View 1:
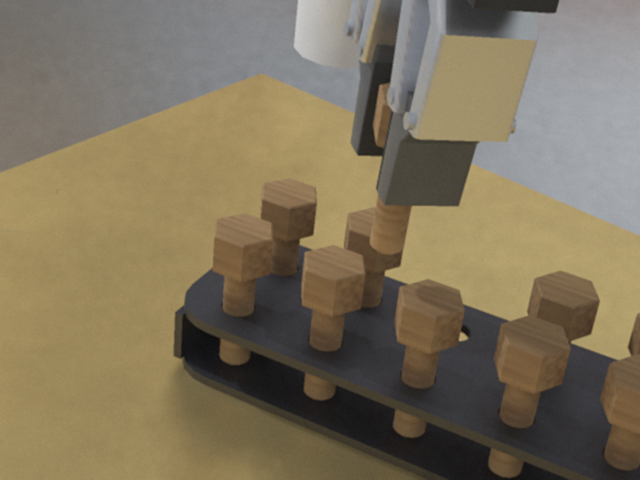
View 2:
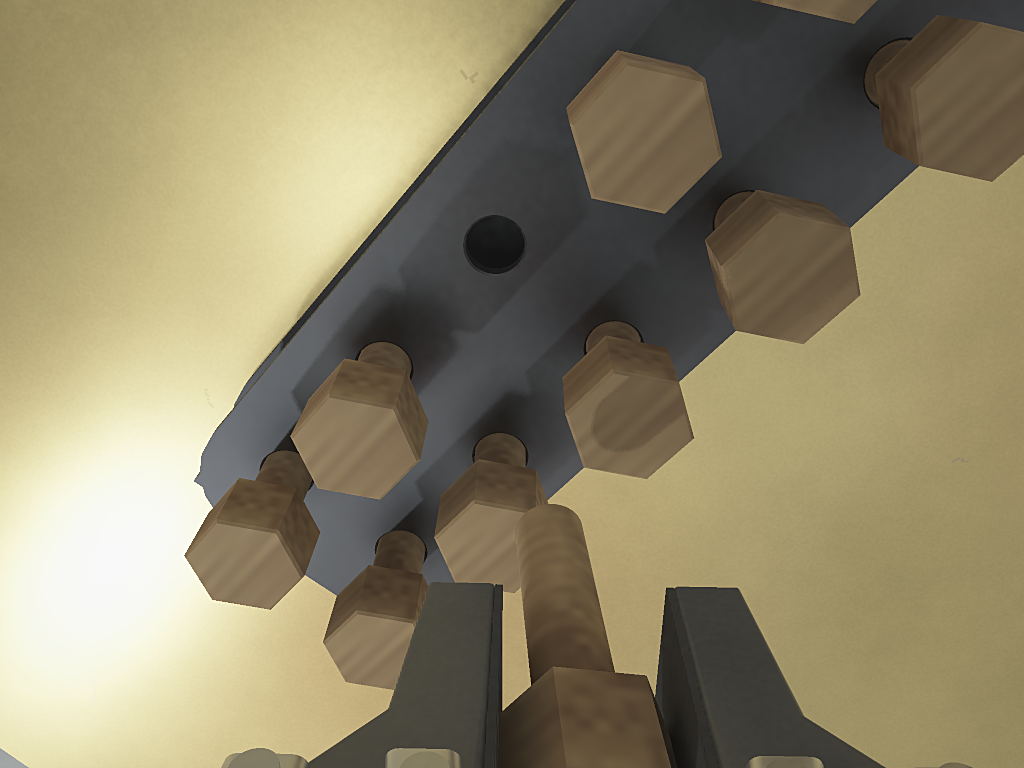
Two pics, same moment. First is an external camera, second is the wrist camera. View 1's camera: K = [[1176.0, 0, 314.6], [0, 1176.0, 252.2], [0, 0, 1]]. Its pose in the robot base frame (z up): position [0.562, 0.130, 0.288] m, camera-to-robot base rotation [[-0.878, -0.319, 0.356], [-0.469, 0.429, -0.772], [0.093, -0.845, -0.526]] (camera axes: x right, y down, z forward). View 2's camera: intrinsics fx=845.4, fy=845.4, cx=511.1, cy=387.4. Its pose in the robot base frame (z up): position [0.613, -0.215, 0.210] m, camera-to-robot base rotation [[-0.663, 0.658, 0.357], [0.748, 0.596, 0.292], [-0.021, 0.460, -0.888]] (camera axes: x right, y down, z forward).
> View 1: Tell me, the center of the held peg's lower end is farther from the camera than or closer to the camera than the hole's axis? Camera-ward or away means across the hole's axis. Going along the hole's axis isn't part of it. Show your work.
View 1: tip at (386, 246), hole at (454, 330)
View 2: tip at (548, 527), hole at (495, 246)
Let g be the gap along the axis, d the offset away from view 1's camera, and s the offset to the right in view 1
s ≈ -26.0 mm
In view 1 it looks 21.2 mm out along the axis: 0.82 g + 0.57 d + 0.02 s = 21.2
In view 2 it looks 13.6 mm across the axis (right is positive): -0.96 d + 0.28 s = 13.6
Solving: g = 41.6 mm, d = -21.8 mm
=> Closer
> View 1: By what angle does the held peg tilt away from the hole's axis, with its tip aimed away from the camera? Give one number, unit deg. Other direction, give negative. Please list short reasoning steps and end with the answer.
If it were straight, the held peg would be seen about 59° from end-on
It's seen about 55° from end-on
Its back end leans 59 - 55 = 4° closer to the camera, so its tip points farther from the camera
=> 4
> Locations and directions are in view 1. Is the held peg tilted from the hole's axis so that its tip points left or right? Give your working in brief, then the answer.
Tip at (386, 246)
10 mm back along its center line: (391, 220)
If it were straight, that would be at (390, 218)
The difference has a component of 1.2 px right
At about 3.32 px/mm, that's 1.2 / 3.32 = 0.4 mm
Its back end leans asin(0.4 / 10) = 2° that way, so its tip points left
=> Left
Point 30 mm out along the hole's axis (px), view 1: (468, 255)
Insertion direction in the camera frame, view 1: [-0.09, 0.85, 0.53]
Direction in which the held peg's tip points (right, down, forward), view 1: [-0.11, 0.80, 0.59]
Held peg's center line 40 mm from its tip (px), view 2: (582, 736)
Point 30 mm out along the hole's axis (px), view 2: (487, 308)
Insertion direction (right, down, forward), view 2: [0.02, -0.46, 0.89]
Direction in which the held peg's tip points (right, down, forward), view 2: [-0.06, -0.46, 0.89]
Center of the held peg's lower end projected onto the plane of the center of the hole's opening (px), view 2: (544, 402)
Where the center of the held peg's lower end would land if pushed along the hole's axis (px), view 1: (370, 354)
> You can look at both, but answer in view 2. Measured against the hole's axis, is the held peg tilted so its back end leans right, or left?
Right
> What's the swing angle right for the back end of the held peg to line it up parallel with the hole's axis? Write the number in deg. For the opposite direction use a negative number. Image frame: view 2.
-5
